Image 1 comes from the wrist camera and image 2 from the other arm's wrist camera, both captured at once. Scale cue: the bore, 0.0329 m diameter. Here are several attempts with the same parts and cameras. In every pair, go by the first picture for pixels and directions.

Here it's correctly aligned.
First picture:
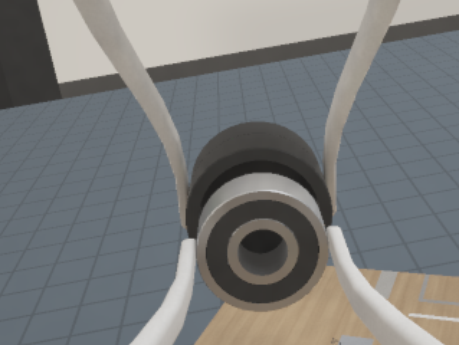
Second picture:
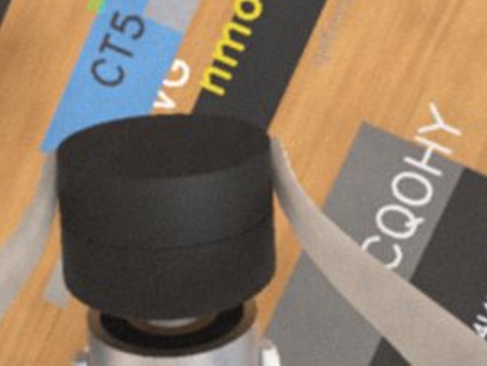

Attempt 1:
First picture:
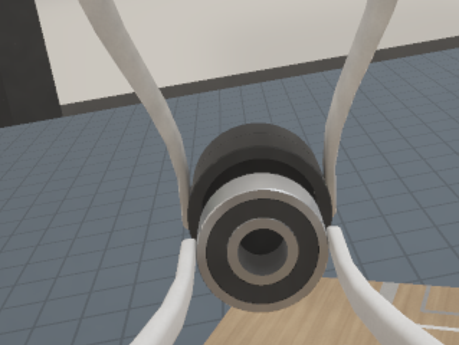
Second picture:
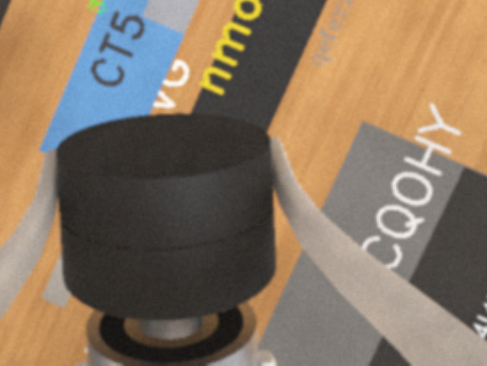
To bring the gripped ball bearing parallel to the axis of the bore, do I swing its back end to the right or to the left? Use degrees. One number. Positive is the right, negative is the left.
0

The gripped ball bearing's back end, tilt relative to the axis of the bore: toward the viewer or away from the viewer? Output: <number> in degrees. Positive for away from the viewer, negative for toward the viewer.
0

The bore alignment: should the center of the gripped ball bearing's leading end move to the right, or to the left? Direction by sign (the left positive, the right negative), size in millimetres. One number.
0
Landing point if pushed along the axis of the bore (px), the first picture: (259,216)
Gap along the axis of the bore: 11 mm

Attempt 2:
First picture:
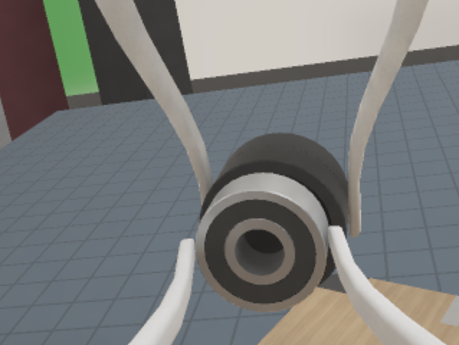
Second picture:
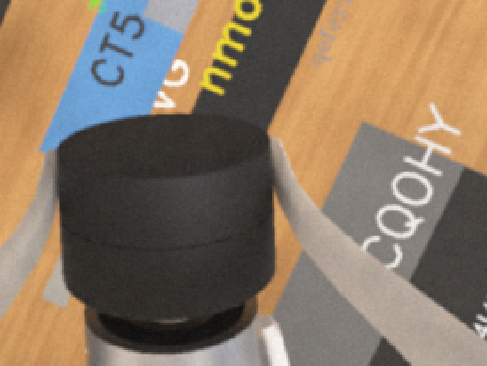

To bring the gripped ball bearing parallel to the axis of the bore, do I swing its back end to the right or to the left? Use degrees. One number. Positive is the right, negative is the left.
0

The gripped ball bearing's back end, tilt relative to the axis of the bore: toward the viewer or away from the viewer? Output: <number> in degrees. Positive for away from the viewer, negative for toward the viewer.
0

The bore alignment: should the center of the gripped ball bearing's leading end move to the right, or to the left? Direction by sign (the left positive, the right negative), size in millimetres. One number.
-1
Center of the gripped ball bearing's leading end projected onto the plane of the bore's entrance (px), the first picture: (270,221)
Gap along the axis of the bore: 6 mm

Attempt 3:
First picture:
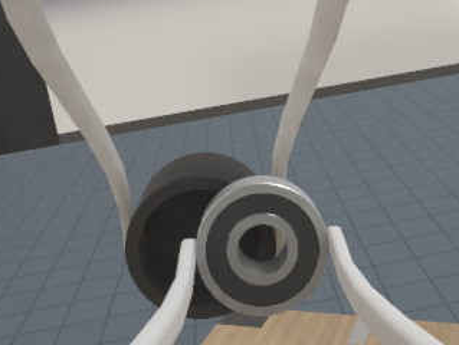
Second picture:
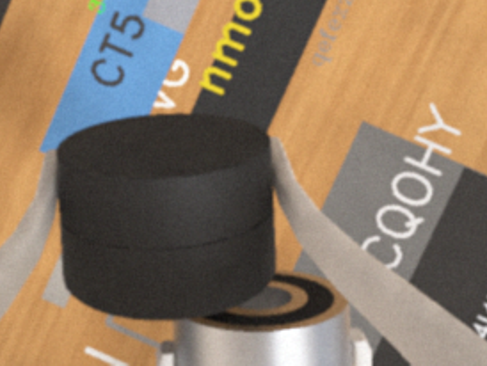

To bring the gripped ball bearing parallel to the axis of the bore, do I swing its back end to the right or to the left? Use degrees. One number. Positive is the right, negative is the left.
1

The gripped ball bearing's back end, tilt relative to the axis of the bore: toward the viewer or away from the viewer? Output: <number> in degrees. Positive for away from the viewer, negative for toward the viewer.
-8

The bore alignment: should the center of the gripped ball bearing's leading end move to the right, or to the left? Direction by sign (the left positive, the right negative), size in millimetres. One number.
16
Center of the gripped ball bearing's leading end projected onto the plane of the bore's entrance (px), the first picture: (260,230)
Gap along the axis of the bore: 5 mm
